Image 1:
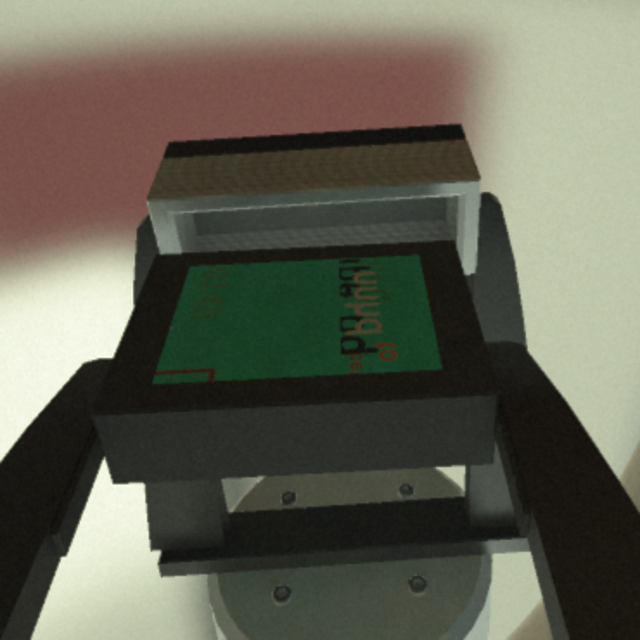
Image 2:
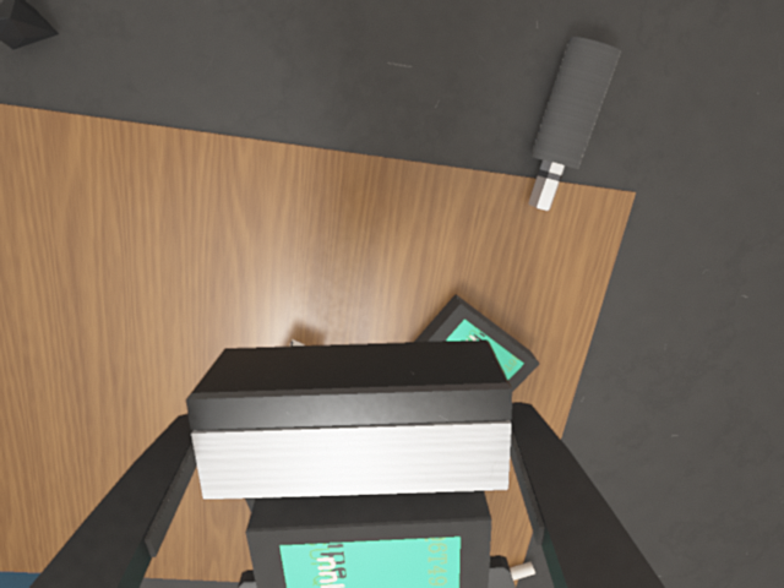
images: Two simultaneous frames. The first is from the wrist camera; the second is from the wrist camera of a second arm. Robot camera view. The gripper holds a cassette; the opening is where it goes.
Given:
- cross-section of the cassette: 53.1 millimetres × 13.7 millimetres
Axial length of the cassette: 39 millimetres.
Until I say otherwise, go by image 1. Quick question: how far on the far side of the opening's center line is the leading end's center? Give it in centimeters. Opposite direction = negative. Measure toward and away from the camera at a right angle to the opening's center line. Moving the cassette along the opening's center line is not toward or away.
0.2
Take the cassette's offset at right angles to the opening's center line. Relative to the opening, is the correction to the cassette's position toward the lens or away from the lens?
Toward the lens
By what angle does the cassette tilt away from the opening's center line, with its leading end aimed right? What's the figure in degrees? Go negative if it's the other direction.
1
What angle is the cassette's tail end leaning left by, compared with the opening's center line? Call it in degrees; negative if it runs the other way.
1
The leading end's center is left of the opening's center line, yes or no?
Yes
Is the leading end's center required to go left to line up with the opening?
No
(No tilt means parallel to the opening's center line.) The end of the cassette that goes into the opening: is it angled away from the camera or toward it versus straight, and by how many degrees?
Away from the camera, 5°
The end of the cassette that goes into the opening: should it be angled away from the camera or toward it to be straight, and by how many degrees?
Toward the camera, 5°
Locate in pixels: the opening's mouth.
(319, 239)
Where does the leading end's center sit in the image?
(308, 277)
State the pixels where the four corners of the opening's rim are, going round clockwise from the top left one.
(171, 217), (459, 198), (457, 260), (186, 278)
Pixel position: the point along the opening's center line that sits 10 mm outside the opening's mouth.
(318, 271)
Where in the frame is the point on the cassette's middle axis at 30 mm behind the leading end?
(302, 393)
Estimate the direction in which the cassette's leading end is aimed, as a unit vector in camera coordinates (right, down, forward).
[-0.04, -0.49, 0.87]
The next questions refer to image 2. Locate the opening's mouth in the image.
(358, 460)
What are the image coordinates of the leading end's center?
(369, 499)
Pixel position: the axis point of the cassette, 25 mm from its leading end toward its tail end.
(374, 576)
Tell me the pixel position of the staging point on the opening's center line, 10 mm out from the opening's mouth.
(361, 497)
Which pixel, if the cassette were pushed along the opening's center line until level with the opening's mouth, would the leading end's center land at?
(367, 465)
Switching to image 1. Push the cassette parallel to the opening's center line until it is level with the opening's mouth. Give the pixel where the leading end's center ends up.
(309, 247)
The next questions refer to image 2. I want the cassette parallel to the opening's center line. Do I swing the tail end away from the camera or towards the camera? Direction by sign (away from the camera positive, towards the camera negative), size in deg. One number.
-5
